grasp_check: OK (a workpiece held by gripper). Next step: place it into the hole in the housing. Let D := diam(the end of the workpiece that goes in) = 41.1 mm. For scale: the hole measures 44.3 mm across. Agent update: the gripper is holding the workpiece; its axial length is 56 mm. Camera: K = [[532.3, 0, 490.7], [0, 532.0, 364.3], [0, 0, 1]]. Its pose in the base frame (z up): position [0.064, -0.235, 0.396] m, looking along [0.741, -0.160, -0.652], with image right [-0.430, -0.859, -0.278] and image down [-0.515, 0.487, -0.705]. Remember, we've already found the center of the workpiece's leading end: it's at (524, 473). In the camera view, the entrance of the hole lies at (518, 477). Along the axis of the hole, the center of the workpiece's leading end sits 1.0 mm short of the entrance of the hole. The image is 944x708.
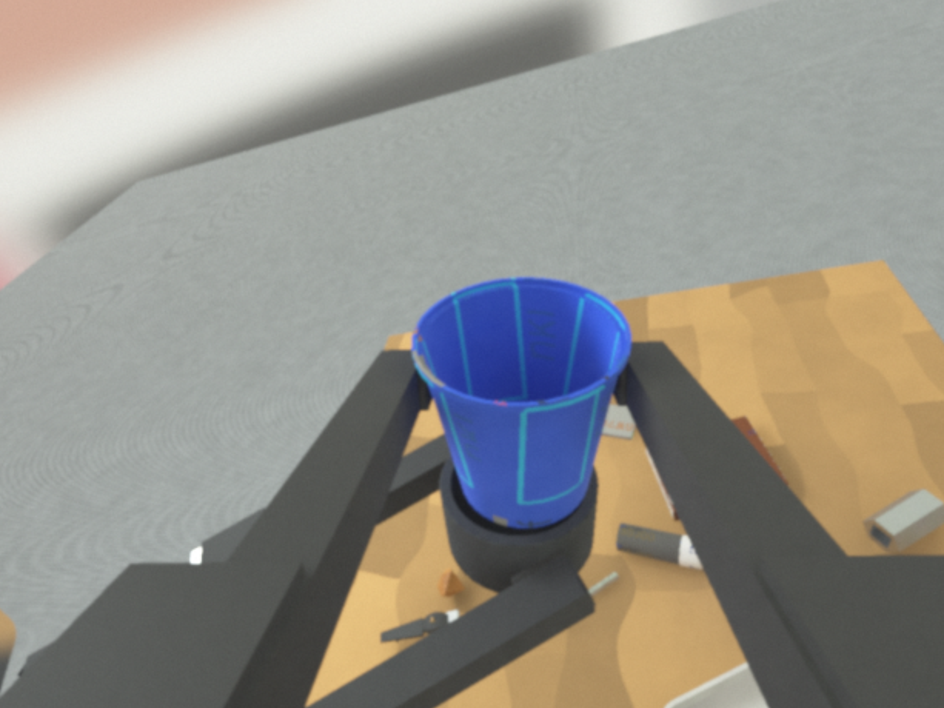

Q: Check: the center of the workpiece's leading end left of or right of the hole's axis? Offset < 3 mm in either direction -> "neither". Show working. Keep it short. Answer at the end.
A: Leading end at (524, 473), hole at (518, 477)
Gap along the axis ≈ 1.0 mm
Pushed straight in, it lands at (524, 475)
Its miss has a component of 6.3 px right
Scale that way ≈ 3.08 px/mm
Offset = 6.3 / 3.08 = 2.0 mm
Answer: neither
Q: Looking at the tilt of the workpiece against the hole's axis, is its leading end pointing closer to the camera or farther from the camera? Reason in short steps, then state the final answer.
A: If it were straight, the workpiece would be seen about 42° from end-on
It's seen about 40° from end-on
Its tail end leans 42 - 40 = 2° closer to the camera, so its leading end points farther from the camera
Answer: Farther
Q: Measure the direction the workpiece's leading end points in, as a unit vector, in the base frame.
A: [0.03, 0.23, -0.97]
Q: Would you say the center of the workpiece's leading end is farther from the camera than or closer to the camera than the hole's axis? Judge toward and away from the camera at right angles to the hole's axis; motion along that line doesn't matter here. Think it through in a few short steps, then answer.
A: Leading end at (524, 473), hole at (518, 477)
Gap along the axis ≈ 1.0 mm
Pushed straight in, it lands at (524, 475)
Its miss has a component of 2.5 px farther from the camera
Scale that way ≈ 2.35 px/mm
Offset = 2.5 / 2.35 = 1.1 mm
Answer: Farther
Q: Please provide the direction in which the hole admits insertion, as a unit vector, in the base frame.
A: [0.00, 0.25, -0.97]
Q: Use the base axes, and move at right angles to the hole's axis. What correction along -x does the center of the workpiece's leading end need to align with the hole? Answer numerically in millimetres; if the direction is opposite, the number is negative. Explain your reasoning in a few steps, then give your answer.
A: Move right ≈ -2.0 mm, along [-0.45, -0.87, -0.22]
Move farther from the camera ≈ -1.1 mm, along [0.89, -0.43, -0.11]
x: -2.0 × -0.45 + -1.1 × 0.89 = -0.1 mm
Answer: 0.1
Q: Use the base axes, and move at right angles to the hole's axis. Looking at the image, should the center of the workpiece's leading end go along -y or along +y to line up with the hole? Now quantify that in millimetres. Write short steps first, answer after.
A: Move right ≈ -2.0 mm, along [-0.45, -0.87, -0.22]
Move farther from the camera ≈ -1.1 mm, along [0.89, -0.43, -0.11]
y: -2.0 × -0.87 + -1.1 × -0.43 = 2.2 mm
Answer: +y, 2.2 mm
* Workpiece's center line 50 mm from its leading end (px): (520, 350)
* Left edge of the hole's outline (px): (450, 479)
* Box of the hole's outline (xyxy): [450, 430, 586, 535]
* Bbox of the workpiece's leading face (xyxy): [461, 427, 588, 527]
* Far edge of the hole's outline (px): (516, 430)
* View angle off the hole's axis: 42 degrees
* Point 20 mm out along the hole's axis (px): (516, 433)
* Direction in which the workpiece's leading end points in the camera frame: [0.06, 0.78, 0.62]
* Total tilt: 2 degrees
